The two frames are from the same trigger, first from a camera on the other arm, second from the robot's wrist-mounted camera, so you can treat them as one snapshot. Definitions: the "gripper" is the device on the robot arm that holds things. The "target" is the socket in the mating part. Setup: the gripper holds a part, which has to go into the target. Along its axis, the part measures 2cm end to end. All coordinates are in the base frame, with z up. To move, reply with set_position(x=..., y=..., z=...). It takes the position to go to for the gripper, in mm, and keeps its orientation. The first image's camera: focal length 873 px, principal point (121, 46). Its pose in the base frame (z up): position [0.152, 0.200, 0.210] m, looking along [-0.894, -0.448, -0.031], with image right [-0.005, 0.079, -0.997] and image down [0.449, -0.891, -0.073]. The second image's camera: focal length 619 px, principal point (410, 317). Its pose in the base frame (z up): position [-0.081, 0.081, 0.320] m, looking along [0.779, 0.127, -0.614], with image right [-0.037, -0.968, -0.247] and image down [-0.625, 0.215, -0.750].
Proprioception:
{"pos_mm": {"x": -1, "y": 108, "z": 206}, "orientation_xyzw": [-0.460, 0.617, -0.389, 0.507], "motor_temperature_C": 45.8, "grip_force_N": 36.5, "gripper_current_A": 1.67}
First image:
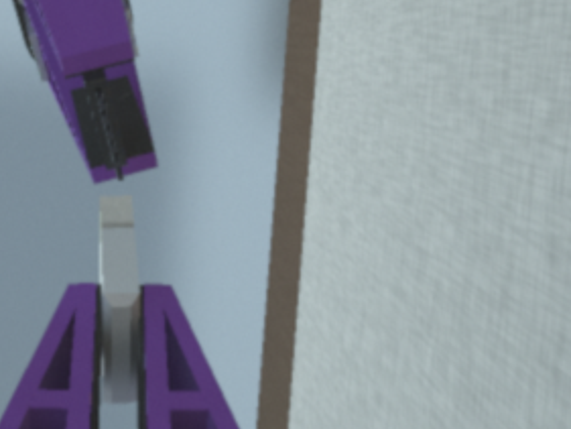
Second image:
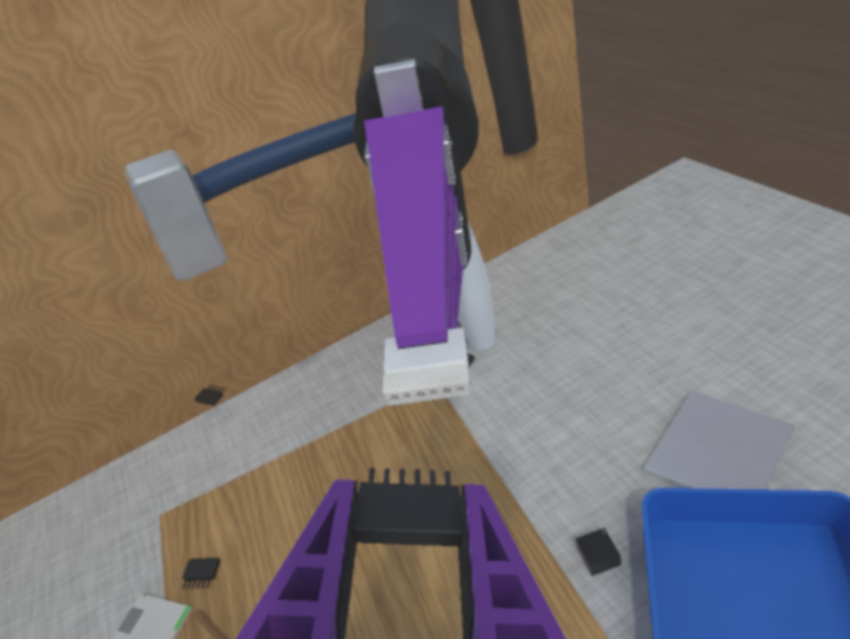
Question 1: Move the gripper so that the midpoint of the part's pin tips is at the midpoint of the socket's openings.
set_position(x=23, y=103, z=205)
